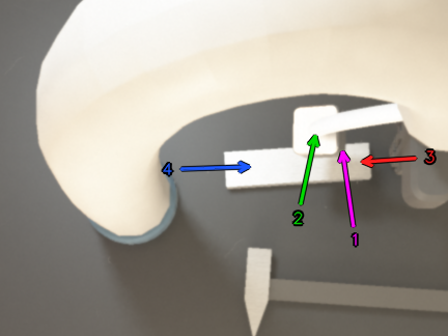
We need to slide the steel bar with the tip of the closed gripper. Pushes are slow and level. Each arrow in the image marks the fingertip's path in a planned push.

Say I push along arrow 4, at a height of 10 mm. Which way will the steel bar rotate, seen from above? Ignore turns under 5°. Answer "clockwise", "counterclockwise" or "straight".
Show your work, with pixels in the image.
The push goes from (181, 169) to (248, 166).
In the image, it goes mostly right.
The center of mass is at (297, 166).
The push's line passes through the center of mass.
Pushing right, through the center of mass, slides it with almost no turn.
Answer: straight
